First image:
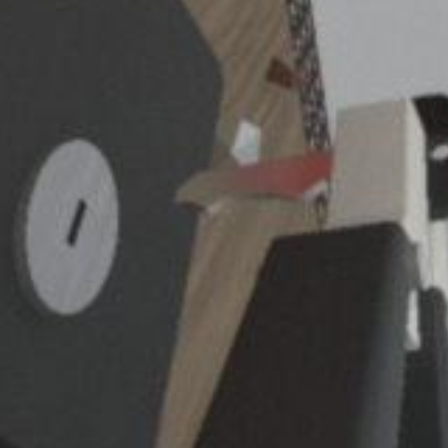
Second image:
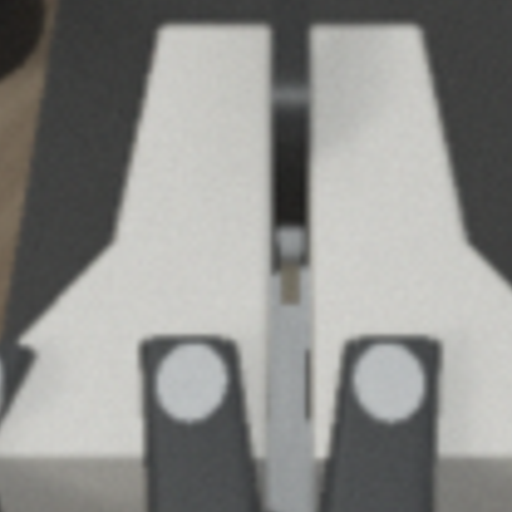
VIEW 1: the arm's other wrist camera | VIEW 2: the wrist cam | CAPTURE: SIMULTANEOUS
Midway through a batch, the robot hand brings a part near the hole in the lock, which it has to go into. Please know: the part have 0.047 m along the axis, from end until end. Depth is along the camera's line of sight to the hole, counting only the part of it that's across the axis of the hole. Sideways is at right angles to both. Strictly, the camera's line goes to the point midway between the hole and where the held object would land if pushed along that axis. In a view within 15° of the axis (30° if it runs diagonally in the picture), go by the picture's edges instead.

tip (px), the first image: (178, 199)
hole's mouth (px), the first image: (76, 222)
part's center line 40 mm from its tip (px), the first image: (422, 155)
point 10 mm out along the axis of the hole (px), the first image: (132, 212)
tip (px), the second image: (290, 302)
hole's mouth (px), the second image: (317, 384)
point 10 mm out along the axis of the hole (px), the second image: (318, 338)
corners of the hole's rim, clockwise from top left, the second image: (304, 349), (328, 349), (330, 421), (306, 422)
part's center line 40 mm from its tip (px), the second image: (290, 56)
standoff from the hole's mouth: 20 mm
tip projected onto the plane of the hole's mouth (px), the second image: (290, 397)
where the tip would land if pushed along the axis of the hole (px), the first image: (65, 220)

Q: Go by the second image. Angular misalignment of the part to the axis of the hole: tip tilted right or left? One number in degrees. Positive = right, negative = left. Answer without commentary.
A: 0

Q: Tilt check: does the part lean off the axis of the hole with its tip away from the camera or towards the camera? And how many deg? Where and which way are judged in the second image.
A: 0 deg

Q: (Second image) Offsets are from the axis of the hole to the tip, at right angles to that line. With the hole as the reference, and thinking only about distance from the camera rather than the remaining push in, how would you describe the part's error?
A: Closer to the camera than the target

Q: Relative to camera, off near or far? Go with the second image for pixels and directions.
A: Near

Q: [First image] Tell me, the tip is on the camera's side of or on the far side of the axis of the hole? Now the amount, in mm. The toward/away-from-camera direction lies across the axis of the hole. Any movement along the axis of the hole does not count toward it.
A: camera's side, 3 mm

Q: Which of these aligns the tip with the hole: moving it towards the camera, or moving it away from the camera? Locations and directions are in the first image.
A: away
